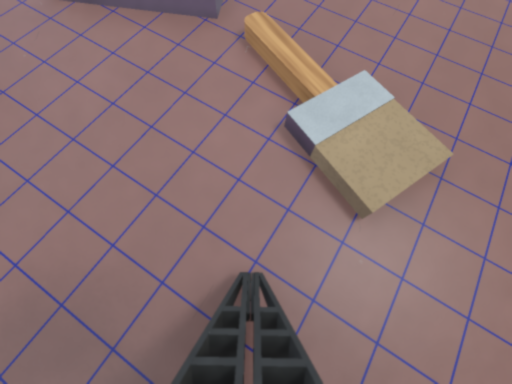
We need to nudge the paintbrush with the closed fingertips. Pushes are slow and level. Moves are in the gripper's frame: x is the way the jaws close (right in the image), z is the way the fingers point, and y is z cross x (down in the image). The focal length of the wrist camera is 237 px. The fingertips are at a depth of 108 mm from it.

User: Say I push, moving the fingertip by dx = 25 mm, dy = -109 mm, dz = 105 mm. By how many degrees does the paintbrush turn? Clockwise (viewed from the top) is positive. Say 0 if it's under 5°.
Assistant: 19

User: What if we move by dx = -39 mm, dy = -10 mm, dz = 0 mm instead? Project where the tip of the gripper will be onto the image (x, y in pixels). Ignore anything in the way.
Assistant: (162, 256)

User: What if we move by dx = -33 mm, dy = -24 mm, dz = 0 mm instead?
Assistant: (172, 229)
